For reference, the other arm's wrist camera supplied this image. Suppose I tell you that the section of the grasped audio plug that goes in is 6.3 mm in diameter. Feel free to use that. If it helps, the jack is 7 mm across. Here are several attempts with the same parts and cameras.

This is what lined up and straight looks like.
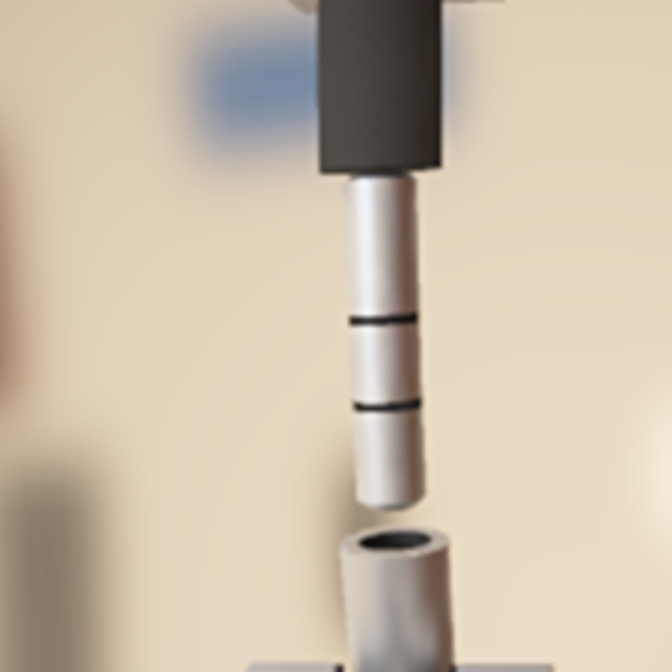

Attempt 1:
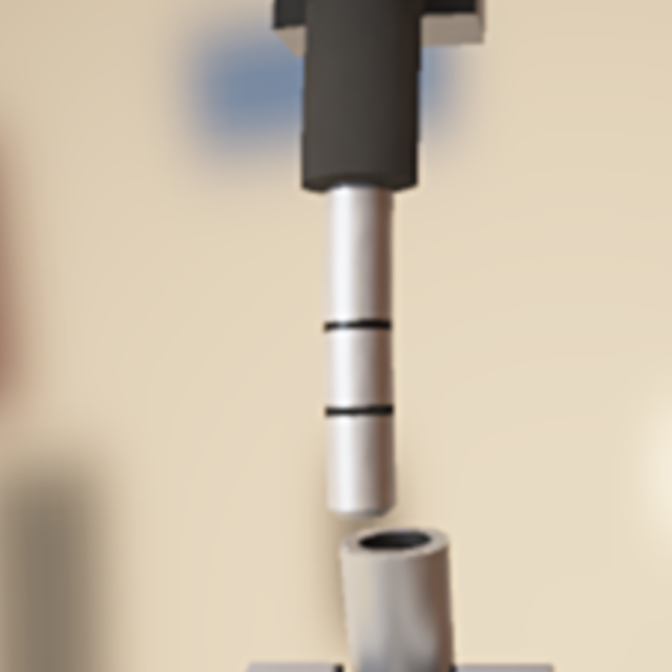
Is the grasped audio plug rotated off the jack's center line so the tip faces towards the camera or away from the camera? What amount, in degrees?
8 deg towards
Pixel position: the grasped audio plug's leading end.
(362, 515)
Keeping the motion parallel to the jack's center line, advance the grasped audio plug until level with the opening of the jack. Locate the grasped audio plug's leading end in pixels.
(364, 544)

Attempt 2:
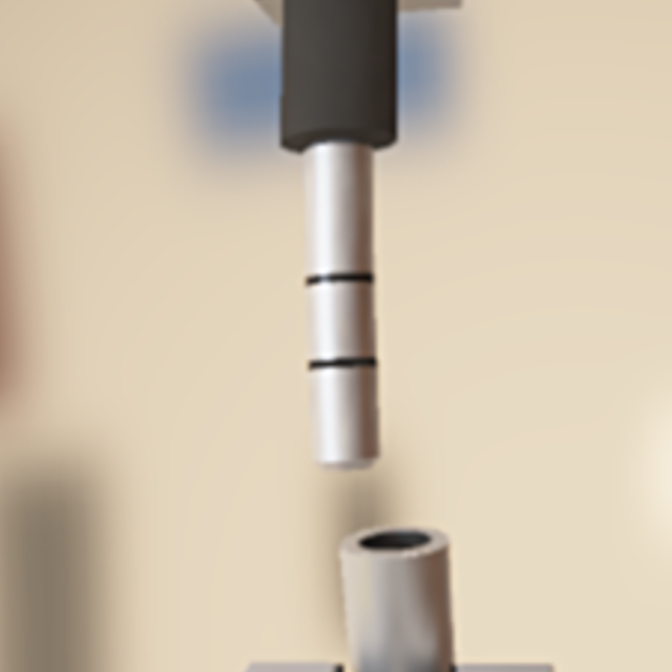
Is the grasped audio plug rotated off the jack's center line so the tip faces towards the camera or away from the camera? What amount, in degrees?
8 deg towards
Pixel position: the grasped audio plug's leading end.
(347, 468)
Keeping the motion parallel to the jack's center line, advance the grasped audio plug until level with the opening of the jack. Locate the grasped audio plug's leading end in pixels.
(352, 541)

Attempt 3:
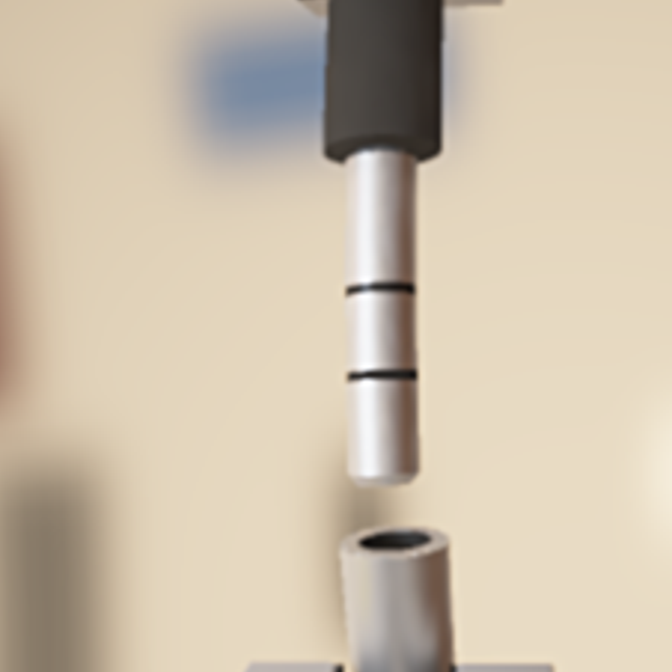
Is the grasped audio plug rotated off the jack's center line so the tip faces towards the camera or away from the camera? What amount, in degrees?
11 deg towards
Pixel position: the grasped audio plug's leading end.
(385, 485)
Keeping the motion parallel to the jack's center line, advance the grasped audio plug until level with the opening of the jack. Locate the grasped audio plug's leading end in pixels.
(388, 549)

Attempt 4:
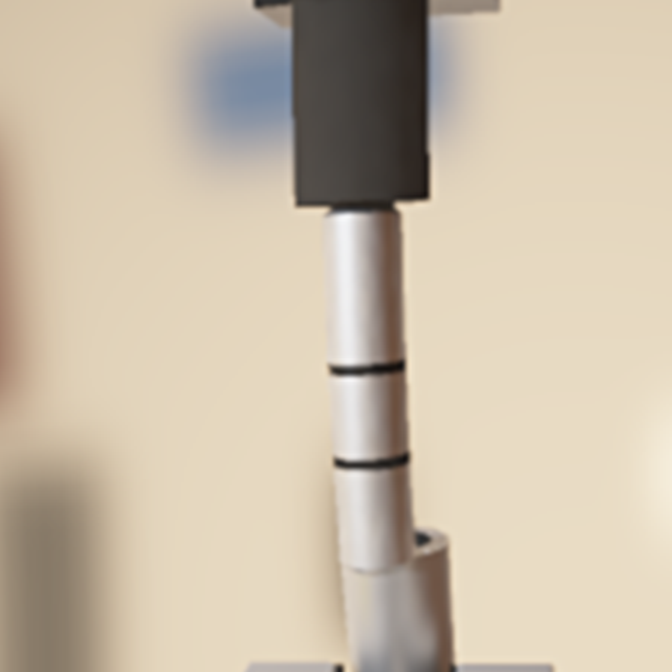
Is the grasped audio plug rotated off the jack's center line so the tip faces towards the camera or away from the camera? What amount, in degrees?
0 deg
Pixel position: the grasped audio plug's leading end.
(379, 567)
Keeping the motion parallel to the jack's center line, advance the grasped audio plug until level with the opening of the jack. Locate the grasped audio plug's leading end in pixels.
(379, 569)

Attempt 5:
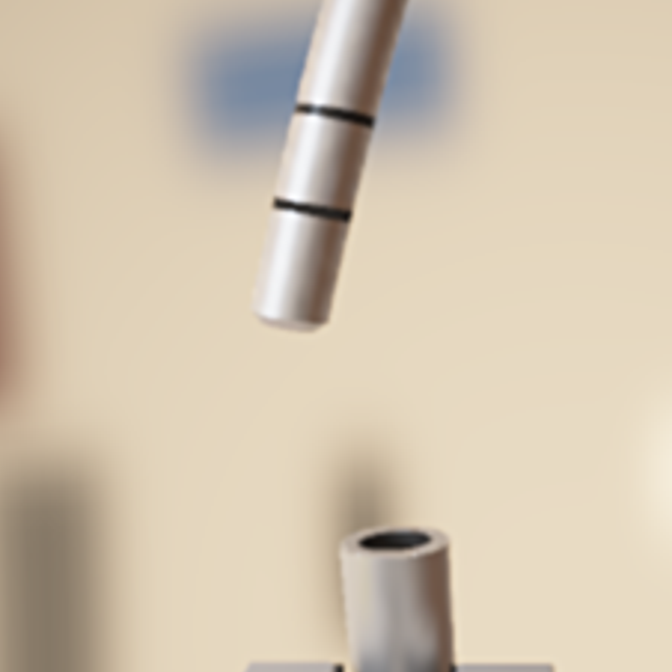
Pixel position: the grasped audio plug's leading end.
(287, 327)
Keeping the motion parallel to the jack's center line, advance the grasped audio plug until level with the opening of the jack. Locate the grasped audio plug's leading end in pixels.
(306, 575)

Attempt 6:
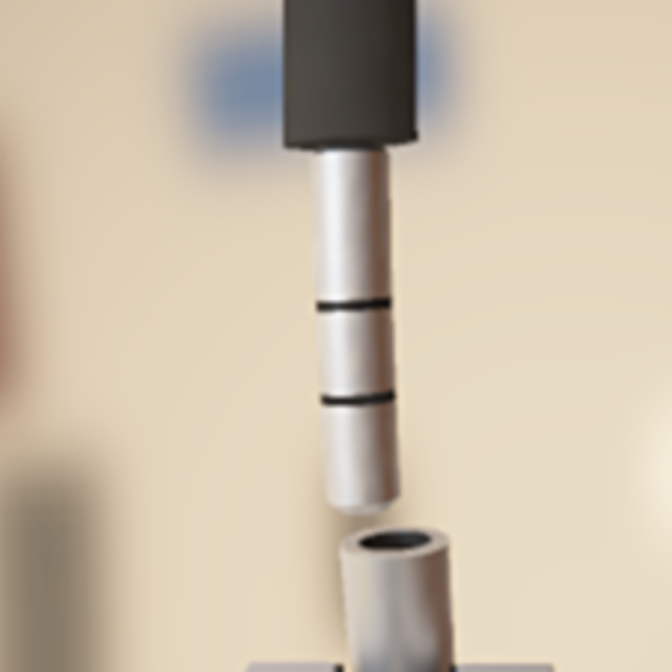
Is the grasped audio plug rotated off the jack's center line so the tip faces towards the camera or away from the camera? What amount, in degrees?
0 deg
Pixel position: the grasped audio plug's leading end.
(364, 507)
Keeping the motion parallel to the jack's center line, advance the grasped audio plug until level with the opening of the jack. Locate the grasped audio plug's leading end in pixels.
(368, 565)

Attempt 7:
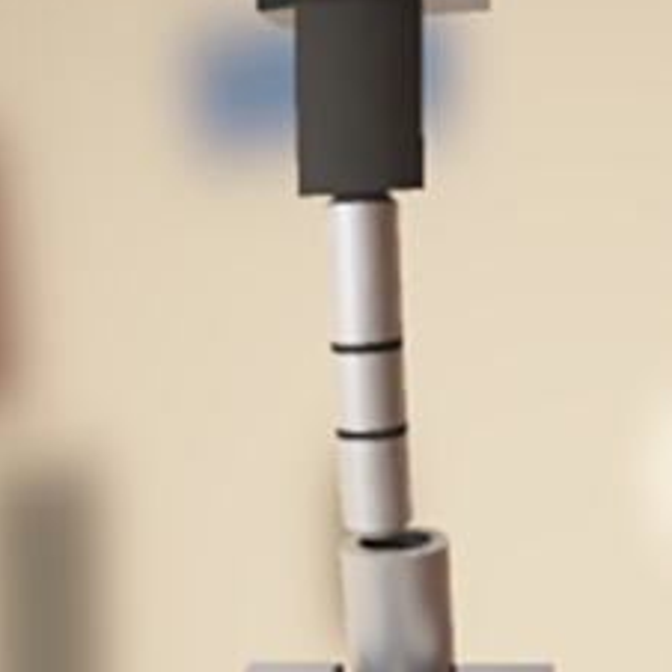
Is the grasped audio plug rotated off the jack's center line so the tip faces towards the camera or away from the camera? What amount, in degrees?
2 deg away
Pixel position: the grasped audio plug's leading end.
(379, 530)
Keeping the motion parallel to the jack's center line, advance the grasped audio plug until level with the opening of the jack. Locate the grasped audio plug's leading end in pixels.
(380, 544)
